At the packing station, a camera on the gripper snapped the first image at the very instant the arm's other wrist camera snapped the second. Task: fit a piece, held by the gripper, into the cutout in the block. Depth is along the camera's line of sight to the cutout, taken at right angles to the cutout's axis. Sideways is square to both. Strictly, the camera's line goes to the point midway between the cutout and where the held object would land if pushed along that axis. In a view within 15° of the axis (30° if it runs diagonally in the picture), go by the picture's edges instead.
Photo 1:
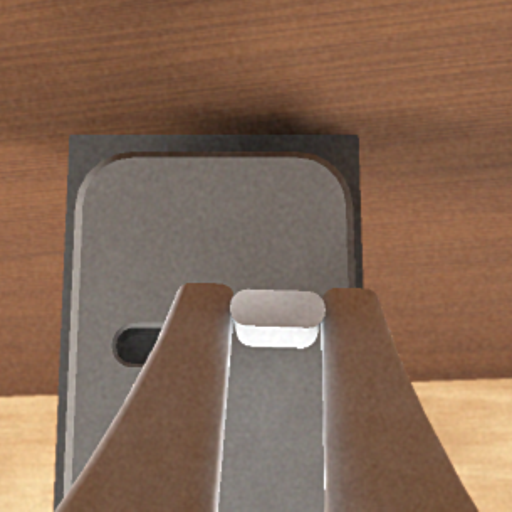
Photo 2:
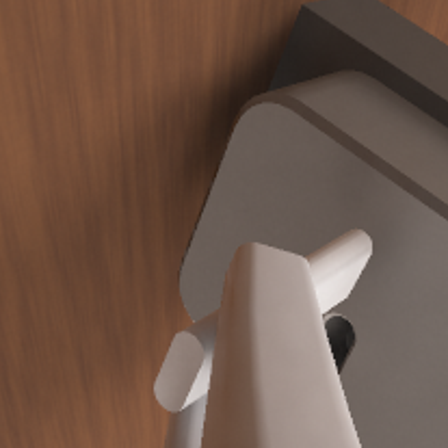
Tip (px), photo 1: (276, 331)
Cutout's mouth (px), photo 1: (157, 345)
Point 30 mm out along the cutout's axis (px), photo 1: (149, 318)
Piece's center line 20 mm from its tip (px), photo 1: (277, 317)
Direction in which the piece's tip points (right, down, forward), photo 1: [0.00, 0.35, 0.94]
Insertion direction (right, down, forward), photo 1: [-0.04, 0.37, 0.93]
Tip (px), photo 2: (347, 265)
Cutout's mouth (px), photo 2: (327, 352)
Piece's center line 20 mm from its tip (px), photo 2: (245, 329)
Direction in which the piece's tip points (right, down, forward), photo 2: [0.57, -0.40, 0.71]
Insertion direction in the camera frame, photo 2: [0.58, -0.36, 0.73]
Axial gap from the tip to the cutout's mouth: 0.47 cm
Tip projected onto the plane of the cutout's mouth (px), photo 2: (367, 254)
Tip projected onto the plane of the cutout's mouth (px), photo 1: (275, 334)
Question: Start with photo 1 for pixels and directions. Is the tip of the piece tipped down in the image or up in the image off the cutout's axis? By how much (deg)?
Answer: 1° up
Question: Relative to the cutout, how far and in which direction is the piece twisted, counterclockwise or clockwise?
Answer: It's twisted 2° clockwise.
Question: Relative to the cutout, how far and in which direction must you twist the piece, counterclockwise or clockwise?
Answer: Twist it 2° counterclockwise.
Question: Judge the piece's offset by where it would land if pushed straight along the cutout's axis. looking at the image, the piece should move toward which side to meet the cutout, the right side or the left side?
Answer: the left side
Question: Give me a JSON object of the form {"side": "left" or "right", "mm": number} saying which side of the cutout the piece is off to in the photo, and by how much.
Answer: {"side": "right", "mm": 15.0}
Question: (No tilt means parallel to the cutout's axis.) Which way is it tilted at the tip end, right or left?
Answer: right
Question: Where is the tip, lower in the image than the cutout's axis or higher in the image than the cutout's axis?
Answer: Higher
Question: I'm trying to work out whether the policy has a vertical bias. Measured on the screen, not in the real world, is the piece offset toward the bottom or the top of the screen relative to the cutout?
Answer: Top
